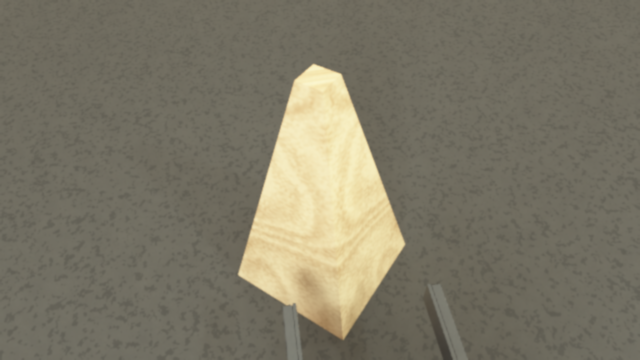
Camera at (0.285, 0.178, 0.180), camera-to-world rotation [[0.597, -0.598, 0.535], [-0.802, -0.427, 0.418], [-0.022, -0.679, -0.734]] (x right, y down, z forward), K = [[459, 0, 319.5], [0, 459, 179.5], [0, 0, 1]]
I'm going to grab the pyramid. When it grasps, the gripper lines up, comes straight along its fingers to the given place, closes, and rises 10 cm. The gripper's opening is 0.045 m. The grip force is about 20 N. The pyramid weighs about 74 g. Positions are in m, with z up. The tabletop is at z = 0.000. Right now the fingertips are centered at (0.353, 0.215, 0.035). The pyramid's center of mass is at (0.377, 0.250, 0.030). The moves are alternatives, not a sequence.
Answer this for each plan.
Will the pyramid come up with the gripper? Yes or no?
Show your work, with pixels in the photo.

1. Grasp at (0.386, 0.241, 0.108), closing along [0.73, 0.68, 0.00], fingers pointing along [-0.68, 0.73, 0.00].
Open fingertips: (348, 10) and (375, 94)
Their height above the table: 0.108 m
Way in: clear.
Between the pads: nothing. They close 0.024 m to the side of it.
Answer: No

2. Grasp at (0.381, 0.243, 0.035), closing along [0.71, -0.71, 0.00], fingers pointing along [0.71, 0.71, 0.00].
Open fingertips: (285, 219) and (396, 205)
Their height above the table: 0.035 m
Way in: a finger hits the pyramid at (288, 251).
Answer: No
